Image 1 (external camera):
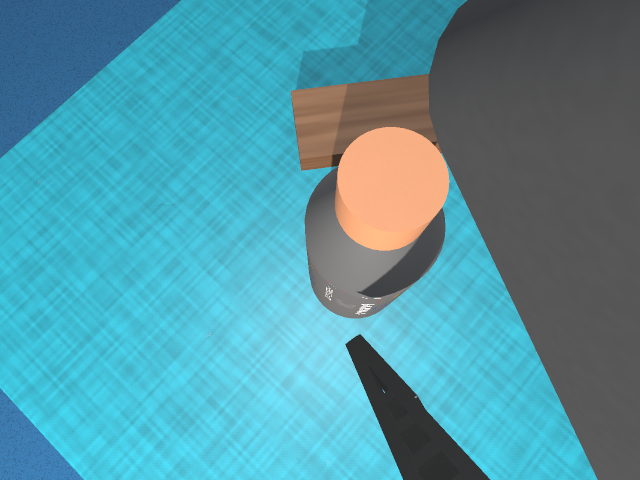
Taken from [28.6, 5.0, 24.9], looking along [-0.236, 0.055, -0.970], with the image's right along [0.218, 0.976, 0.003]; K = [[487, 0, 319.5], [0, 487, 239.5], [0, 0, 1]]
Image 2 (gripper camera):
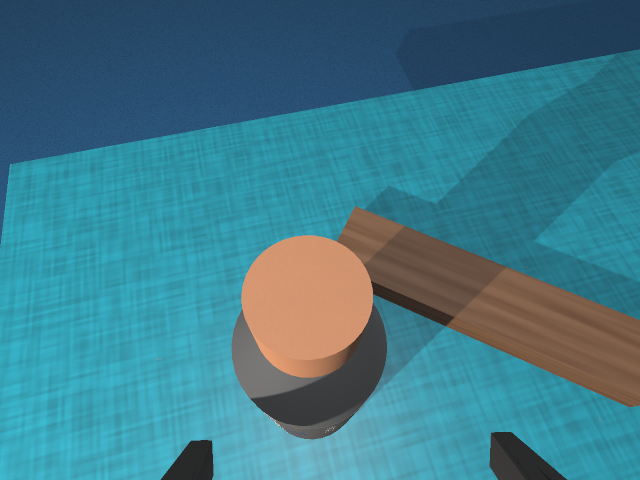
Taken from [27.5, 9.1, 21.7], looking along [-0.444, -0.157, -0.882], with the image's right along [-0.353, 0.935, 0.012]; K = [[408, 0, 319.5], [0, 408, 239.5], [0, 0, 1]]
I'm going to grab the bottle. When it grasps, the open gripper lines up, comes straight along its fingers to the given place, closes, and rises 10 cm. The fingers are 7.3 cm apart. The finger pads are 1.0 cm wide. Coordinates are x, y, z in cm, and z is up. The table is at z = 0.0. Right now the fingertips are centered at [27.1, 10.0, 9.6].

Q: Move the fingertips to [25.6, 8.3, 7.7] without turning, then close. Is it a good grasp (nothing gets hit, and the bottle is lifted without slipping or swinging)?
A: Yes
